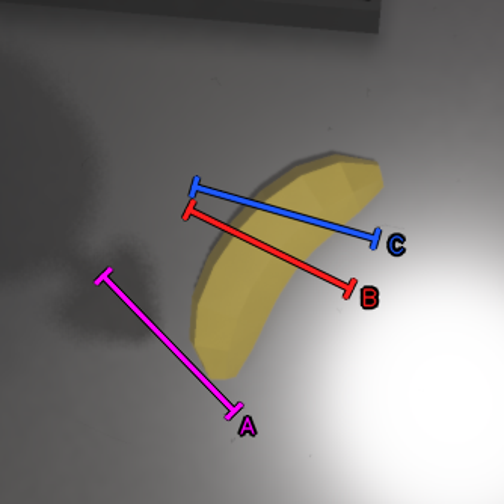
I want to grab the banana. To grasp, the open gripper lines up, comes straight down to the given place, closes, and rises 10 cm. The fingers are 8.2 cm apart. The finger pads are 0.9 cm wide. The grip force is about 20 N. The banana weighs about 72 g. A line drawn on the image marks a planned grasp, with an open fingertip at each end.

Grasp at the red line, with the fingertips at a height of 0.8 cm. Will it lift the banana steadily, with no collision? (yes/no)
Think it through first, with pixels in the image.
Open fingertips: [189, 209] and [349, 288]
Way in: clear.
The fingers overlap it by 2.3 cm from their tips.
Width at the pads: 3.7 cm
Once gripped, the pads press on it about 10° from head-on.
Weight: about 72 g
Center of mass: [271, 252], 0.4 cm horizontally from the middle of where it's gripped
The pads can hold that.
Answer: yes
